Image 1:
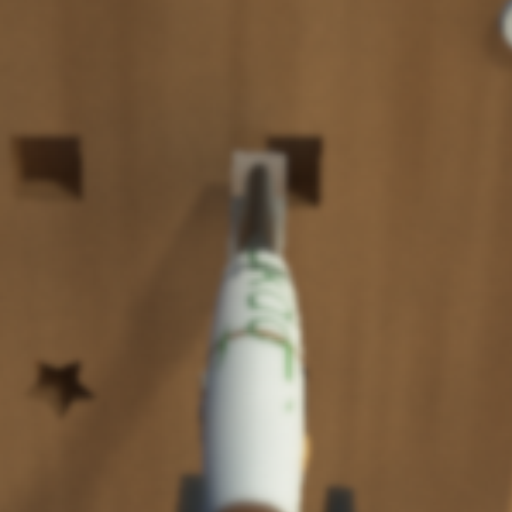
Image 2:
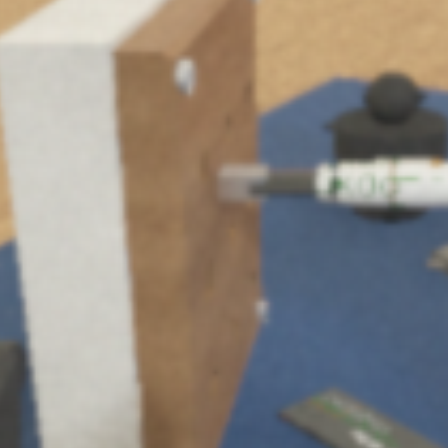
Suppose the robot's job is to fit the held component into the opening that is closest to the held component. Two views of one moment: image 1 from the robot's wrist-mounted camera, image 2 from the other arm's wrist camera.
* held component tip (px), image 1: (257, 184)
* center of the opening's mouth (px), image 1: (293, 172)
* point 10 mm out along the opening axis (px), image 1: (294, 216)
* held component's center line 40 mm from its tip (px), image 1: (252, 436)
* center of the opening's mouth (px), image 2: (205, 165)
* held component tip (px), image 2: (220, 182)
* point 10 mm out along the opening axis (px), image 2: (255, 166)
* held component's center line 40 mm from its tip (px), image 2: (426, 184)
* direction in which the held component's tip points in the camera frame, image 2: [-0.99, -0.02, 0.11]
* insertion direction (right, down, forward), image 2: [-0.99, -0.05, 0.15]
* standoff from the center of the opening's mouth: 3 mm
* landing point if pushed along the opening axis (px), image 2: (206, 182)
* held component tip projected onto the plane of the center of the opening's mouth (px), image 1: (257, 172)
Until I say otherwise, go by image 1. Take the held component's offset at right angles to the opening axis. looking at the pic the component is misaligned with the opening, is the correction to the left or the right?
to the right
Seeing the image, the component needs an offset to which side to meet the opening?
The right
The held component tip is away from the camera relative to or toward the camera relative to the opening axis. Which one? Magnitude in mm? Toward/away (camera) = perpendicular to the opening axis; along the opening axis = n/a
0 mm
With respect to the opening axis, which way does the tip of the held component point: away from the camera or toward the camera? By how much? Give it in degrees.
toward, 3°
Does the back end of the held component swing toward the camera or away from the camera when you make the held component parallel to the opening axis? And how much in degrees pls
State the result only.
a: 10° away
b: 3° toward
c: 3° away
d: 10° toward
b
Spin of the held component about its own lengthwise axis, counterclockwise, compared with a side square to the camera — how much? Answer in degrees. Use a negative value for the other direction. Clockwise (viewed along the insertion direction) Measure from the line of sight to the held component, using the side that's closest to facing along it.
-2
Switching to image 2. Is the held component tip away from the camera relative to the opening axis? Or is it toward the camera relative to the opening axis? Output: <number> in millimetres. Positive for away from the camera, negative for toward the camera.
1
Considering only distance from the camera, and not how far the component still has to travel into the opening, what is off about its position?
It is too far from the camera
